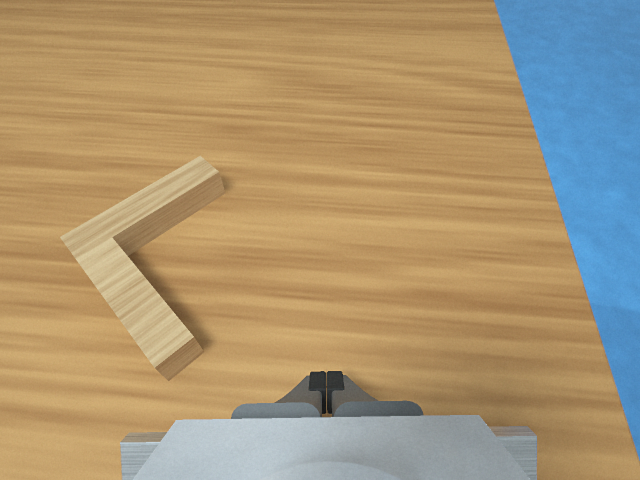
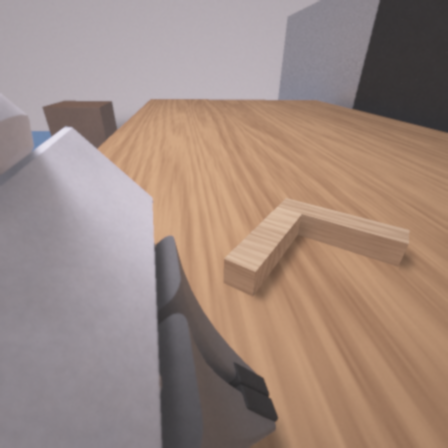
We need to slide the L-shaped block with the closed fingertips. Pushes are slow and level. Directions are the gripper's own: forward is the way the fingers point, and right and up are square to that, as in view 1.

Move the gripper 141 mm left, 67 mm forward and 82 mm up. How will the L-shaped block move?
It slides along with almost no turn.
